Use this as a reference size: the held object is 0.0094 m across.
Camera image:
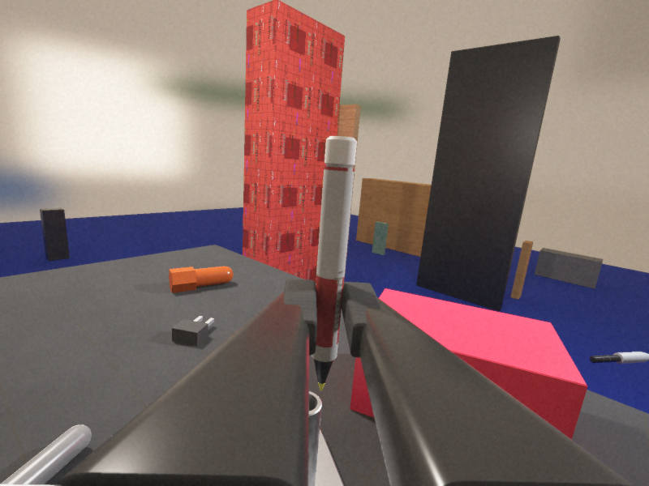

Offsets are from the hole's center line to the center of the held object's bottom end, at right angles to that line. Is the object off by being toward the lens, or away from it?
Away from the lens, 0.9 mm.
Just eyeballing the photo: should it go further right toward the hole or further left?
It should go further left.
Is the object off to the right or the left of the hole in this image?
The right
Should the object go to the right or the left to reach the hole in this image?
The left
